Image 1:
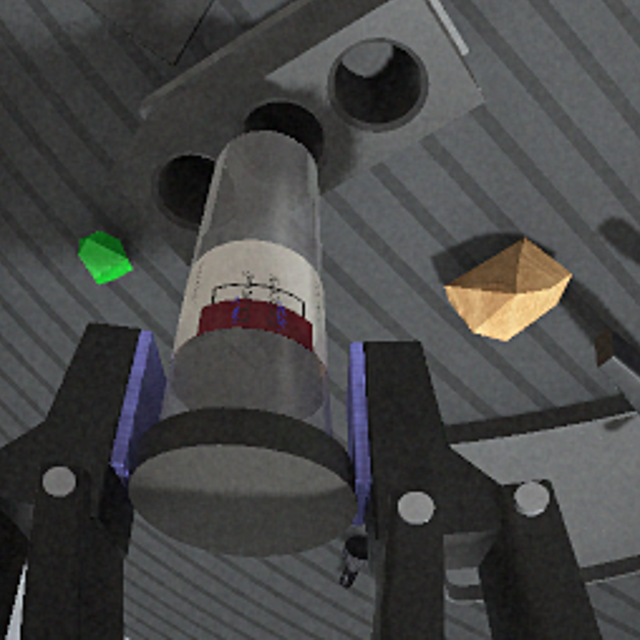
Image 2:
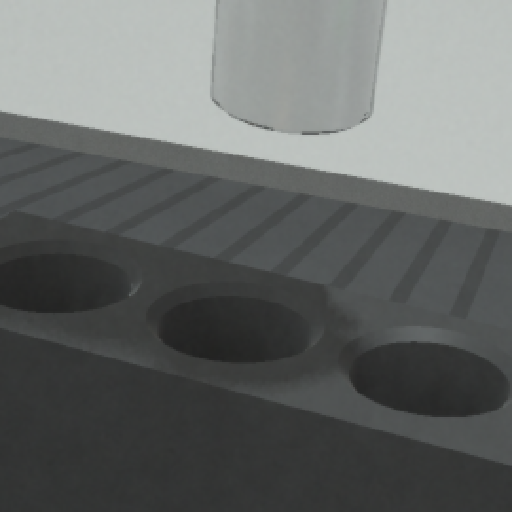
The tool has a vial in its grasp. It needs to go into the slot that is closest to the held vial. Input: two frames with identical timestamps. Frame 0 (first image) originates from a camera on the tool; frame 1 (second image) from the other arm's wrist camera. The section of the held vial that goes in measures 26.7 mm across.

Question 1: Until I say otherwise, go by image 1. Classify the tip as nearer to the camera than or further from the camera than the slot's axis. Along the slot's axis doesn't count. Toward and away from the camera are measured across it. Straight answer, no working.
nearer
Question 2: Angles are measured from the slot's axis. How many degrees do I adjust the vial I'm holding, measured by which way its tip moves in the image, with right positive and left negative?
3°
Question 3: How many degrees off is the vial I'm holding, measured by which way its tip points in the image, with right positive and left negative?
-3°
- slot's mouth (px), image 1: [281, 143]
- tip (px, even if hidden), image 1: [266, 175]
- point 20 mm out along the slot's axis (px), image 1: [275, 174]
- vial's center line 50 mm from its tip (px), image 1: [254, 299]
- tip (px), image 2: [291, 105]
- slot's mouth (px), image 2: [235, 319]
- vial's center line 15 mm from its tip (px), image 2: [300, 13]
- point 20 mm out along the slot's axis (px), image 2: [240, 212]
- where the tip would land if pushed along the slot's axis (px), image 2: [279, 308]
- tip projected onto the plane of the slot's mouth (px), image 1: [279, 116]
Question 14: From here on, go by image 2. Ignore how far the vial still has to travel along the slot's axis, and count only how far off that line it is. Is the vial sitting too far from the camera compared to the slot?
Yes
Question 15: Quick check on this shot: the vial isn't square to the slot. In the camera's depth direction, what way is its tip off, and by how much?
Away from the camera, 3°
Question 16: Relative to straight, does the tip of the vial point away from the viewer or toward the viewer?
away
